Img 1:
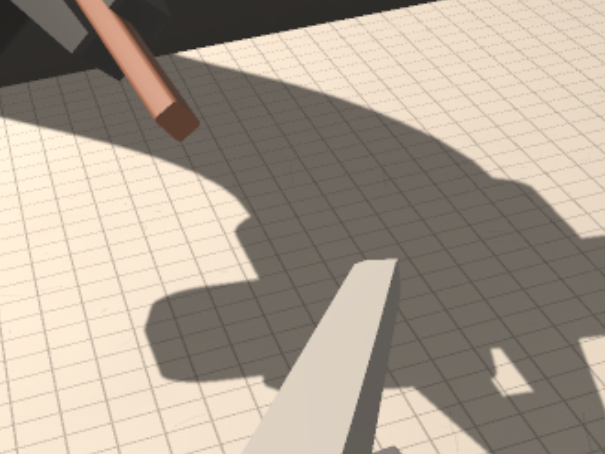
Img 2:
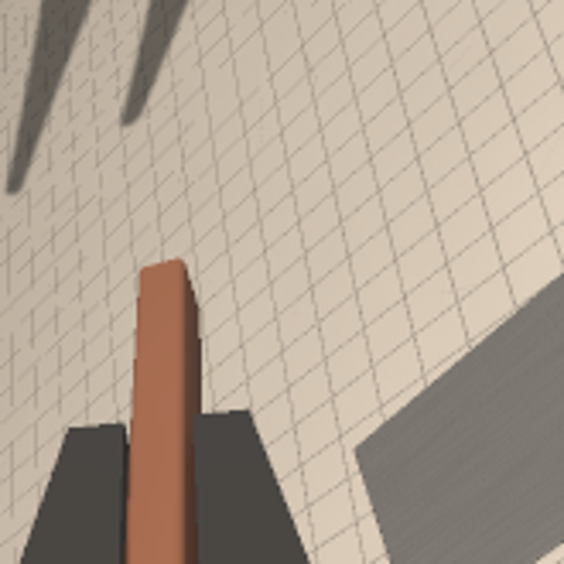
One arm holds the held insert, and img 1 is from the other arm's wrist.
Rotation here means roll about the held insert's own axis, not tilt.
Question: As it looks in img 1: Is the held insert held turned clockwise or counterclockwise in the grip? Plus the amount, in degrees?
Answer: clockwise, 10°
